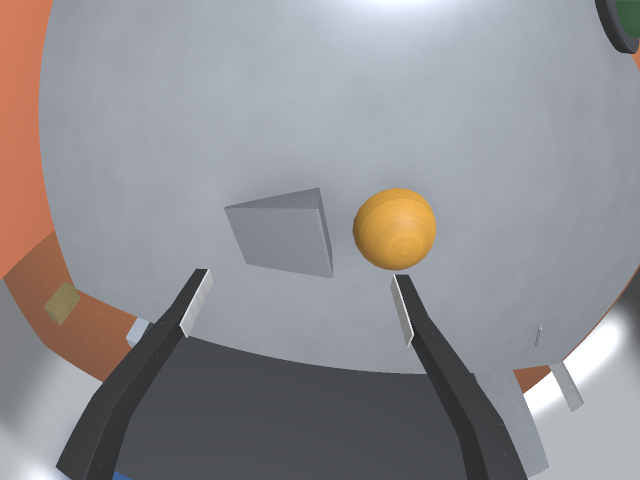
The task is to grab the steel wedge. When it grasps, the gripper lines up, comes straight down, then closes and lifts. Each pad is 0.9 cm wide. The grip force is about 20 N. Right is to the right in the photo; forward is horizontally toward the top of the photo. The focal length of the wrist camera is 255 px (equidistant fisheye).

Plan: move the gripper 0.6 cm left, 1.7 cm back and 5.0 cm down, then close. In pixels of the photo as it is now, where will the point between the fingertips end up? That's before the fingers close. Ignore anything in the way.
[297, 252]

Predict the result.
It slips out of the fingers as they lift.

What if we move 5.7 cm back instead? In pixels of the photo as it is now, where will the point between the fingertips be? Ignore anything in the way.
[303, 344]

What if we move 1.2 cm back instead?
[300, 296]

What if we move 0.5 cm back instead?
[299, 287]

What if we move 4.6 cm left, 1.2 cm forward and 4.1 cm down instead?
[232, 221]

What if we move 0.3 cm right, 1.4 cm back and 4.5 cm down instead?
[308, 253]

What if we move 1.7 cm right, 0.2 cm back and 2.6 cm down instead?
[331, 254]

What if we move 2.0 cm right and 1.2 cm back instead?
[336, 296]

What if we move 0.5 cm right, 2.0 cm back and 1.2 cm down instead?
[311, 292]
